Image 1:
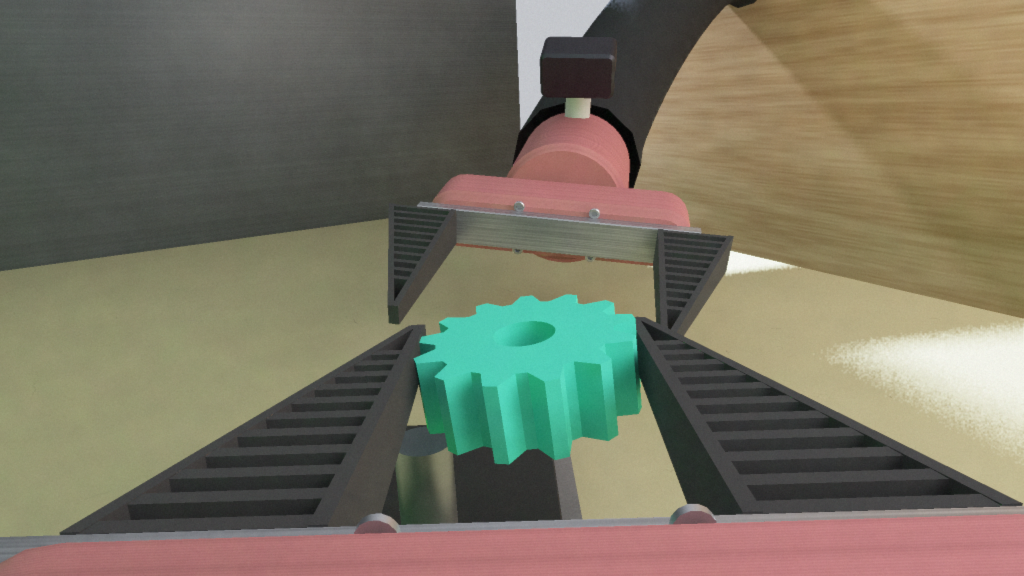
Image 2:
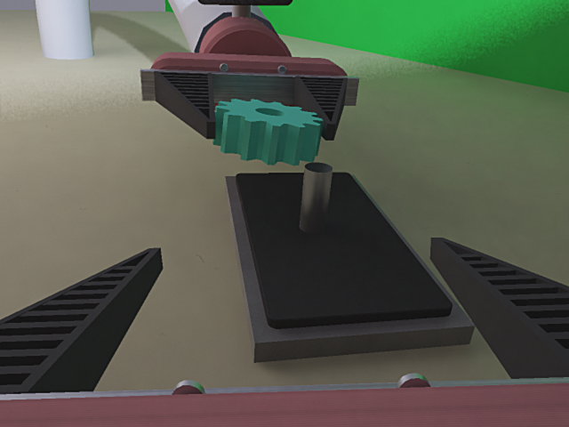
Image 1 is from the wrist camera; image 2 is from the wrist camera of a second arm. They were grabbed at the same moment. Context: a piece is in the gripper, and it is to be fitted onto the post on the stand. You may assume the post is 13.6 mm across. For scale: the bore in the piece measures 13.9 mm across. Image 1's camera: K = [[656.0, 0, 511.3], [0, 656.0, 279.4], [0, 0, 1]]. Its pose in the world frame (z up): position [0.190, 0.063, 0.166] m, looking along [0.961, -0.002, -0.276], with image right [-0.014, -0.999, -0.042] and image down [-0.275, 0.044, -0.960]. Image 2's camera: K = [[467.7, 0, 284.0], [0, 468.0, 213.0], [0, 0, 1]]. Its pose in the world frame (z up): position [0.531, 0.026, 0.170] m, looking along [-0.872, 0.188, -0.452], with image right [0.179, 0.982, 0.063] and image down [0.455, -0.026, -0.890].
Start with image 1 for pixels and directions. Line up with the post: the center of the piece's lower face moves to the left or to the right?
left
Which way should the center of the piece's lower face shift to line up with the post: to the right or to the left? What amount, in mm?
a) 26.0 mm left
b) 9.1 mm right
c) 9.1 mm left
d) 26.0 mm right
a
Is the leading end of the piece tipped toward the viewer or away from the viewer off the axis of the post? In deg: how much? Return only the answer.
1 degree away
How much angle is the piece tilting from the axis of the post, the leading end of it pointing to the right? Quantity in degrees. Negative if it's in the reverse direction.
5
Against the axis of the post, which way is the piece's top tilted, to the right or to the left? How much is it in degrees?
5 degrees left
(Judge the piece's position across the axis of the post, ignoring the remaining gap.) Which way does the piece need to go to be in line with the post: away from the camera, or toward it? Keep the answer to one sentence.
It needs to go away from the camera.
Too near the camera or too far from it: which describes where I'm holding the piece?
Too near the camera.
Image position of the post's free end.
(422, 440)
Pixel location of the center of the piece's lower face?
(533, 401)
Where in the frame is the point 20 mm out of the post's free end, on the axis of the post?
(415, 361)
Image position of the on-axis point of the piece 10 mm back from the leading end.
(527, 361)
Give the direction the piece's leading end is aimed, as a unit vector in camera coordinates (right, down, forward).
[0.13, 0.94, 0.30]
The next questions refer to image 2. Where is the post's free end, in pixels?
(318, 167)
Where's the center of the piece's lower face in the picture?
(265, 147)
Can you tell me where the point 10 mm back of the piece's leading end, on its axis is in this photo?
(268, 126)
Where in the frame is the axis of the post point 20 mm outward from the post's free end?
(322, 127)
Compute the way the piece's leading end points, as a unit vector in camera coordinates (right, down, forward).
[-0.15, 0.90, 0.41]
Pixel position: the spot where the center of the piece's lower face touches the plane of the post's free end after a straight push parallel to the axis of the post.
(264, 166)
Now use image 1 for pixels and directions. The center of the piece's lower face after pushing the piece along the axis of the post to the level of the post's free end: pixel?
(534, 438)
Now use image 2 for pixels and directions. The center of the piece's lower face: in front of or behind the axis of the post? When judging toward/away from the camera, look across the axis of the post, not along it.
in front
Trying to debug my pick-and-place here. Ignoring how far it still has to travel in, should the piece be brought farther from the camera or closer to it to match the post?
Farther
